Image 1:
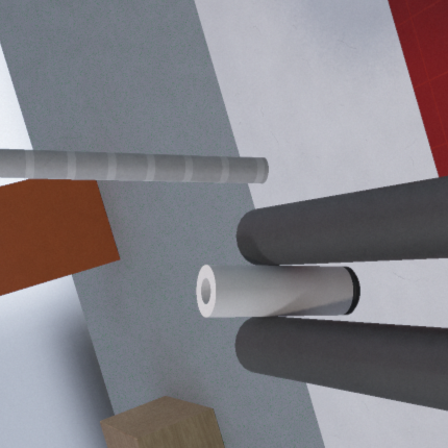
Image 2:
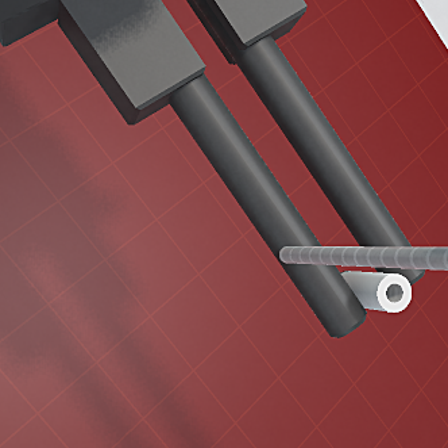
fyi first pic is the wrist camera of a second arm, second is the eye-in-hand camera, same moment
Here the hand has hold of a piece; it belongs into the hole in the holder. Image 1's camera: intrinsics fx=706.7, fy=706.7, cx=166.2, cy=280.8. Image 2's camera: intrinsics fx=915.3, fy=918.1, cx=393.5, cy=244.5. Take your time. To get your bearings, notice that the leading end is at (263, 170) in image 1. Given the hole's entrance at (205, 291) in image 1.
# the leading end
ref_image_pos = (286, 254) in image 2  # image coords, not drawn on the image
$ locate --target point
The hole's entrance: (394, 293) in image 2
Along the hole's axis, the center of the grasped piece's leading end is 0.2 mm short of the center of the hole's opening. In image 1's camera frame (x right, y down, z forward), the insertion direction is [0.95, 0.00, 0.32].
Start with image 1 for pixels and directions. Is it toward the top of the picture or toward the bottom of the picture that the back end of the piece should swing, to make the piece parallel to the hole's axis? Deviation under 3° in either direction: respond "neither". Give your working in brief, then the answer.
Leading end at (263, 170)
30 mm back along its center line: (85, 165)
If it were straight, that would be at (86, 160)
The difference has a component of 4.8 px toward the bottom of the picture
At about 6.55 px/mm, that's 4.8 / 6.55 = 0.7 mm
Its back end leans asin(0.7 / 30) = 1° that way, so its leading end points toward the top of the picture
So: neither
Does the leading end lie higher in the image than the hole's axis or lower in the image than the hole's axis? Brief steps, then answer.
Leading end at (263, 170), hole at (205, 291)
Gap along the axis ≈ 0.2 mm
Pushed straight in, it lands at (264, 170)
Its miss has a component of 120.7 px toward the top of the picture
Scale that way ≈ 5.42 px/mm
Offset = 120.7 / 5.42 = 22.3 mm
So: Higher
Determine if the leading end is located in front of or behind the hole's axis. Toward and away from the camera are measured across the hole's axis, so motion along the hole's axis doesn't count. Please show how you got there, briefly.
Image 1: leading end at (263, 170), hole at (205, 291)
Image 2: leading end at (286, 254), hole at (394, 293)
Let g be the gap along the axis, d the offset away from image 1's camera, and s the offset downward in image 1
s ≈ -22.3 mm
In image 1 it looks -9.6 mm out along the axis: 0.93 g + 0.37 d + 0.03 s = -9.6
In image 2 it looks -7.0 mm across the axis (down is positive): 0.81 d - 0.59 s = -7.0
Solving: g = 0.3 mm, d = -24.9 mm
So: In front
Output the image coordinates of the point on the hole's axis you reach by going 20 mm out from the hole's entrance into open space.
(109, 291)
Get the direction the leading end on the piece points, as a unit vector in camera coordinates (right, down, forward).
[0.95, -0.02, 0.30]
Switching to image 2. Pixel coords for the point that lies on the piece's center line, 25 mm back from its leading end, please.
(326, 255)
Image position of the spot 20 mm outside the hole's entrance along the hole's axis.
(429, 296)
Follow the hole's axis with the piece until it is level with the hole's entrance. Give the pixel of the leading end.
(286, 254)
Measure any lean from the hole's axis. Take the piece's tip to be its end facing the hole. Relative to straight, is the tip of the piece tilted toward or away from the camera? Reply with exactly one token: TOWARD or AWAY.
TOWARD
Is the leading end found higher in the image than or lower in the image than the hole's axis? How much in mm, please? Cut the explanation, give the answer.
8.1 mm higher
